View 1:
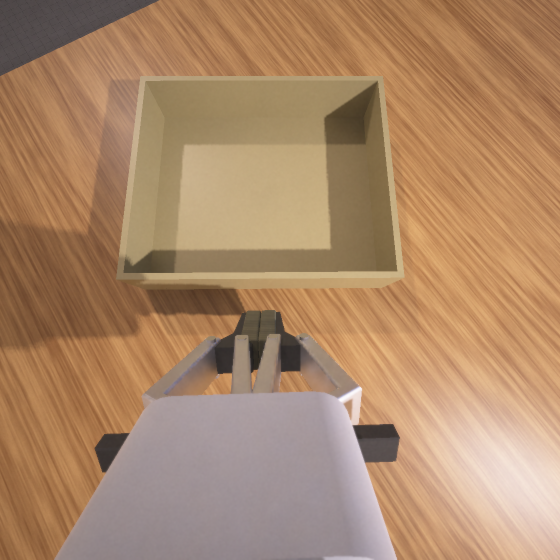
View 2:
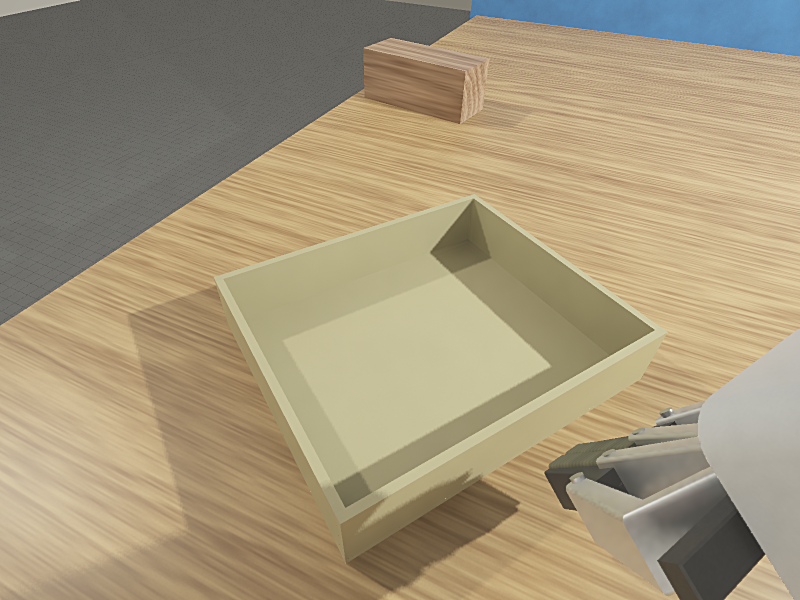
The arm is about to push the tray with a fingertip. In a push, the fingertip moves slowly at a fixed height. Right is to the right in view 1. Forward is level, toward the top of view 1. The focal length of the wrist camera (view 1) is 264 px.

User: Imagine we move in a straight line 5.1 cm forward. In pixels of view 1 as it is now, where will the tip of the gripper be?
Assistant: (262, 246)

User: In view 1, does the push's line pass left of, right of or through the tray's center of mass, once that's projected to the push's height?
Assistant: Through it

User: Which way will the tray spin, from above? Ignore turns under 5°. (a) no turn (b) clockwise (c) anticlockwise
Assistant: a
